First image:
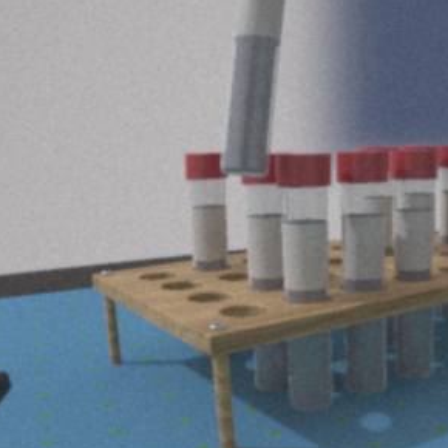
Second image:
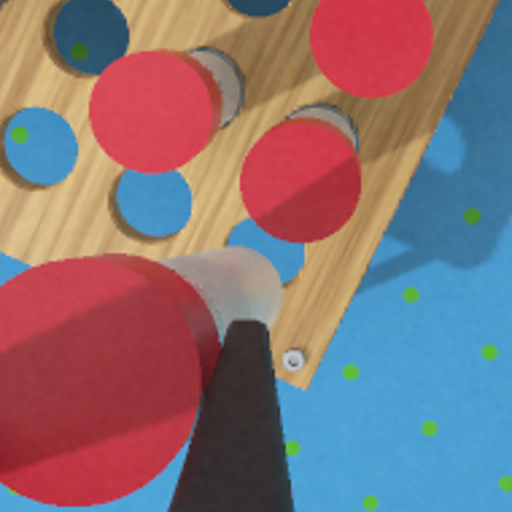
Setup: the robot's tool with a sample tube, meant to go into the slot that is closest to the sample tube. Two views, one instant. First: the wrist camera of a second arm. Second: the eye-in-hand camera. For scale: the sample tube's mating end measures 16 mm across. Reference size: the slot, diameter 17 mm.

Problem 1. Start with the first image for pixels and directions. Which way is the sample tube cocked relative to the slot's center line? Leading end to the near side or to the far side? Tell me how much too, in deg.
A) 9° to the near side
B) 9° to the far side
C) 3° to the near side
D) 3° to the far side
A

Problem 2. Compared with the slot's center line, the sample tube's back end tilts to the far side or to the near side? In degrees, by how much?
Far side, 9°

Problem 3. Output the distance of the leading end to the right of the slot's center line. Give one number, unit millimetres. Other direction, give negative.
2.0

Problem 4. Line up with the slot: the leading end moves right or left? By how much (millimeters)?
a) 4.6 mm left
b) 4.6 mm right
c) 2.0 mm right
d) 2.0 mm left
d

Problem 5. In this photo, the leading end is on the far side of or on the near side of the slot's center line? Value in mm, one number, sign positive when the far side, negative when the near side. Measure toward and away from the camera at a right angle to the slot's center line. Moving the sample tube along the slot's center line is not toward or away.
3.2

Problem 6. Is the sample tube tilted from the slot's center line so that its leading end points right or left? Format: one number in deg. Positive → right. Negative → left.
-6

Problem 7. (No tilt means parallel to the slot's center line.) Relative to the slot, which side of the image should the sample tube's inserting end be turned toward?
Right

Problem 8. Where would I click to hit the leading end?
(244, 174)

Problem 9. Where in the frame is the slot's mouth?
(244, 310)

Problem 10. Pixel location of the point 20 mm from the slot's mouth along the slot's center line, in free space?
(241, 251)

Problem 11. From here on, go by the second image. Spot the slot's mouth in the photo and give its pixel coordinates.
(264, 254)

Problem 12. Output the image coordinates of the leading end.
(235, 294)

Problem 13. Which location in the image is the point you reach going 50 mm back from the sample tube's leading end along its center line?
(178, 325)

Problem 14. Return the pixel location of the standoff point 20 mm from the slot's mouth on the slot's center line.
(253, 278)

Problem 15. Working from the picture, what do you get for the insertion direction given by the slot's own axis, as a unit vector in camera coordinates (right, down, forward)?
[-0.03, -0.14, 0.99]

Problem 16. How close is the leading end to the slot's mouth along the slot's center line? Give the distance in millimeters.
45.3 mm

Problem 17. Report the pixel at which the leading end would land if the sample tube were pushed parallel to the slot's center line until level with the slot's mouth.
(263, 237)

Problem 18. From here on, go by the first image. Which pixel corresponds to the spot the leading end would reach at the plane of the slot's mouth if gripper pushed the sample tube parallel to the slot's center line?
(250, 307)

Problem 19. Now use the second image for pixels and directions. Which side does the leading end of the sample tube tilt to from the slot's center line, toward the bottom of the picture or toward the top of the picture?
Down
